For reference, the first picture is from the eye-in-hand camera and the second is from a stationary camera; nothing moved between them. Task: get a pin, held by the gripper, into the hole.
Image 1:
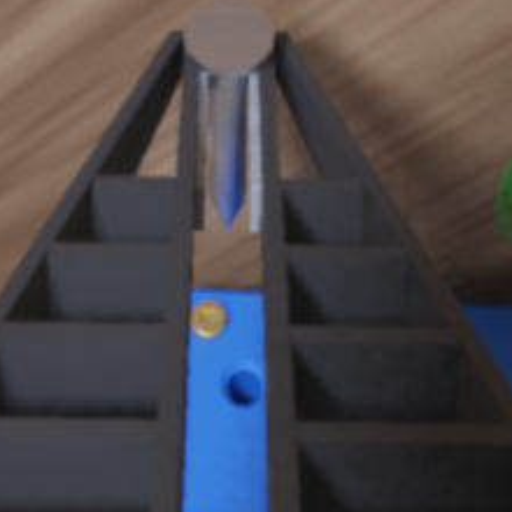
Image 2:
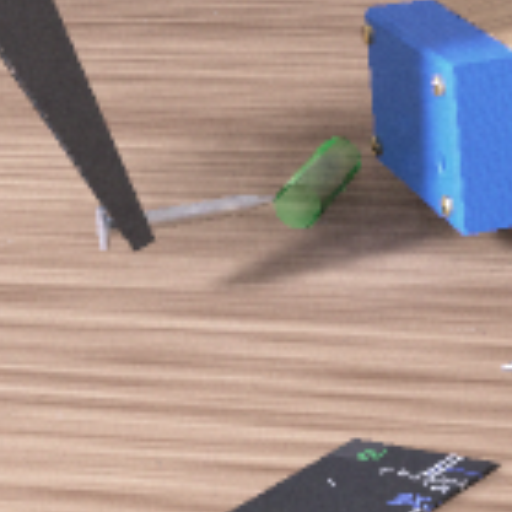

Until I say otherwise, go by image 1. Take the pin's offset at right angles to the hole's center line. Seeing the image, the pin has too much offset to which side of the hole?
The left
